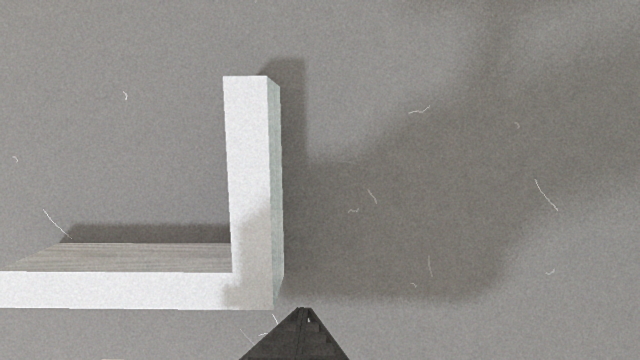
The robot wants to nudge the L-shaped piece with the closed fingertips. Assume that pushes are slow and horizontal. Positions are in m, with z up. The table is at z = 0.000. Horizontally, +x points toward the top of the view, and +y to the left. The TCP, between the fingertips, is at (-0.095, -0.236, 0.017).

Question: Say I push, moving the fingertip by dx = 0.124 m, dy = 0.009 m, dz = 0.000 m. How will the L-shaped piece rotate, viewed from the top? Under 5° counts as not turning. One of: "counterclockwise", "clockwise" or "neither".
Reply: neither

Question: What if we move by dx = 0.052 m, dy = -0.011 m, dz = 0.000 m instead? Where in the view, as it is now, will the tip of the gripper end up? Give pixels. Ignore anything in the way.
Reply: (328, 197)

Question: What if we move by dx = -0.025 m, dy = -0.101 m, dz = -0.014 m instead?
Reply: (509, 344)

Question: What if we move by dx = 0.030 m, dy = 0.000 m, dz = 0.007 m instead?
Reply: (302, 254)

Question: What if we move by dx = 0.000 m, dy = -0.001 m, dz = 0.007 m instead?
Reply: (304, 319)
